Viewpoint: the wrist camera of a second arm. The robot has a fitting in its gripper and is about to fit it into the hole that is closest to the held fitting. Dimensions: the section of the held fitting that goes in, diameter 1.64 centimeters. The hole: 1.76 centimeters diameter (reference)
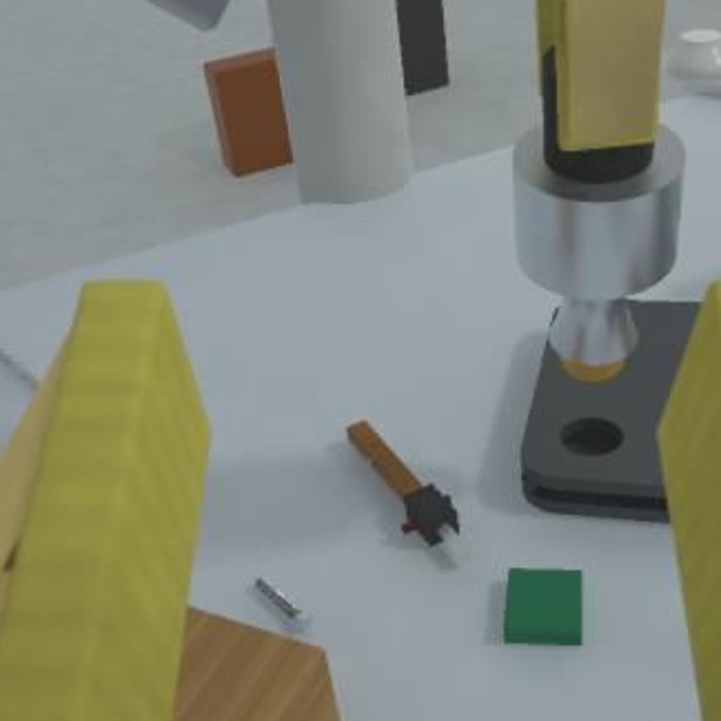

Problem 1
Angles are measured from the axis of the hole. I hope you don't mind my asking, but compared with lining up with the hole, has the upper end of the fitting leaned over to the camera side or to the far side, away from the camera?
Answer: Camera side
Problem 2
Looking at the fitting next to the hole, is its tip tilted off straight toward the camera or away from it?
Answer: Its tip is tilted off away from the camera.
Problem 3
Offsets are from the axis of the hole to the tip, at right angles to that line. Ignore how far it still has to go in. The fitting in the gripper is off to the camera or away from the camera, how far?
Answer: To the camera, 5 mm.
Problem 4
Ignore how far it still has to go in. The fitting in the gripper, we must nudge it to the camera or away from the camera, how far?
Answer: Away from the camera, 5 mm.
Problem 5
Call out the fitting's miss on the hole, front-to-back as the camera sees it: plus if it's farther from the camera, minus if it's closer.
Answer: -5 mm
